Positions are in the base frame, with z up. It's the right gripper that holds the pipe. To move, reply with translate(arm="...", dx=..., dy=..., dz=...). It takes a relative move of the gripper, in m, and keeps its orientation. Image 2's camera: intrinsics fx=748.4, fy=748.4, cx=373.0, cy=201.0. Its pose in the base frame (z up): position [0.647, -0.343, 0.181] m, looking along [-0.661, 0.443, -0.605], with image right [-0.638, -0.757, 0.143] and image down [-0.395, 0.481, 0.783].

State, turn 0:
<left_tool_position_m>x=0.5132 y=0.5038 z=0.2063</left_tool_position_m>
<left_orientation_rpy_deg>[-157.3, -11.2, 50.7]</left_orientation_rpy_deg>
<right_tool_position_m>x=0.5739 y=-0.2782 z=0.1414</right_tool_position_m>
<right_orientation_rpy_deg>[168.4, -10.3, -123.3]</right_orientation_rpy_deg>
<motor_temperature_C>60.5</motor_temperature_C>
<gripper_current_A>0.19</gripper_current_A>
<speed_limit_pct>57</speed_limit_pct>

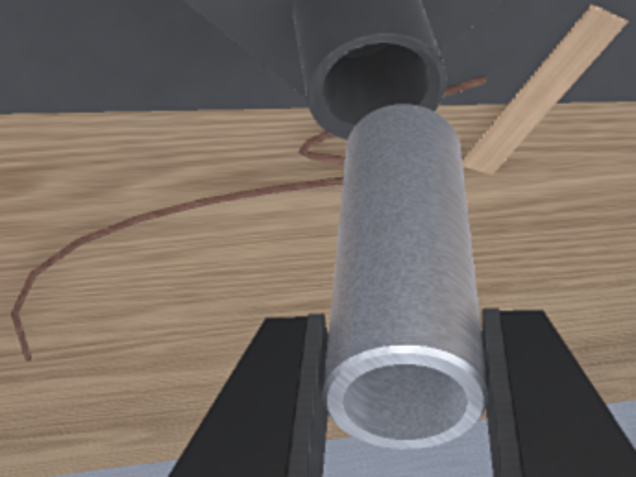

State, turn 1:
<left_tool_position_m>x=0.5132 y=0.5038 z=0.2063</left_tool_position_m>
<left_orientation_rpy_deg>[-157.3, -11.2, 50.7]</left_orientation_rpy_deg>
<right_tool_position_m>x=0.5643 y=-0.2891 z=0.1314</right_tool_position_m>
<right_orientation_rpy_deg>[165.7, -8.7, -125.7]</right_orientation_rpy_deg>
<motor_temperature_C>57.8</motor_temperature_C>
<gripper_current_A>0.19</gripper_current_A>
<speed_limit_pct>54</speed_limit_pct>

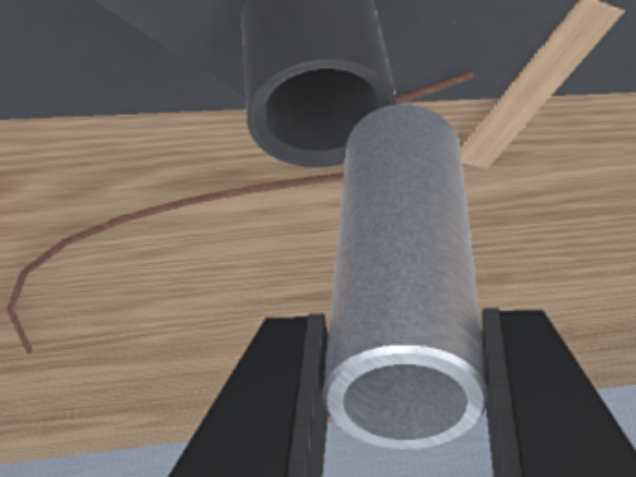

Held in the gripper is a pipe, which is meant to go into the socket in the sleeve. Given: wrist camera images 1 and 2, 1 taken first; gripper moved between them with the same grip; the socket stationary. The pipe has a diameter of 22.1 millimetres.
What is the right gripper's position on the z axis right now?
0.1314 m
